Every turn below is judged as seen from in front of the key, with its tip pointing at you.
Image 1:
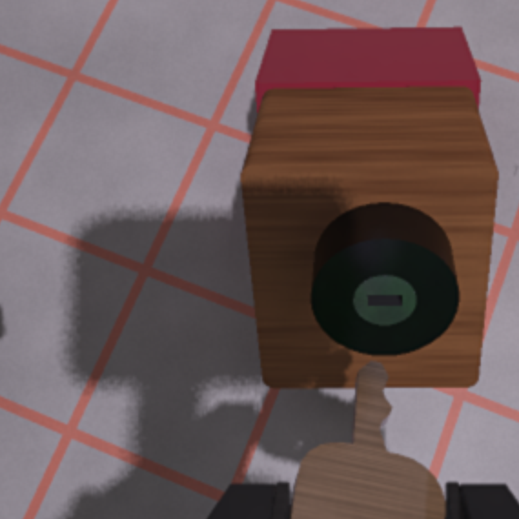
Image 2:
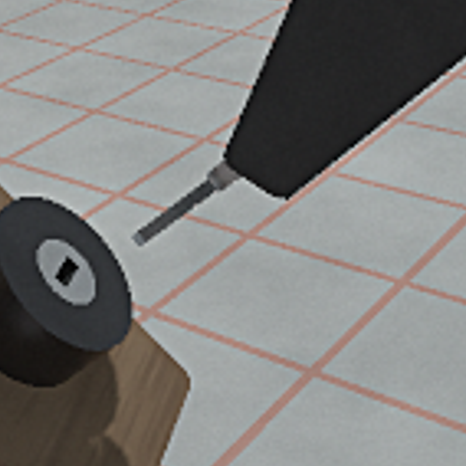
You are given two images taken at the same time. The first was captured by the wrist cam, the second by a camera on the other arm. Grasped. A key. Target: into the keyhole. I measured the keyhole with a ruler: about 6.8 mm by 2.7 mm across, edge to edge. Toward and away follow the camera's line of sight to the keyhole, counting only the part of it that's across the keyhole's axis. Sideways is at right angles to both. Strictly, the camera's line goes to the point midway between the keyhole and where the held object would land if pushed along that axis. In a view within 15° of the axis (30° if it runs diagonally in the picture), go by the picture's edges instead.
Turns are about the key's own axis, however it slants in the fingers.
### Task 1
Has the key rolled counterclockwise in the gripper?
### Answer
Yes
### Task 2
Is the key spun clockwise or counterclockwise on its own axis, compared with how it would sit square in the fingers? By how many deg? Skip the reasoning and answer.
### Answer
Counterclockwise, 14°
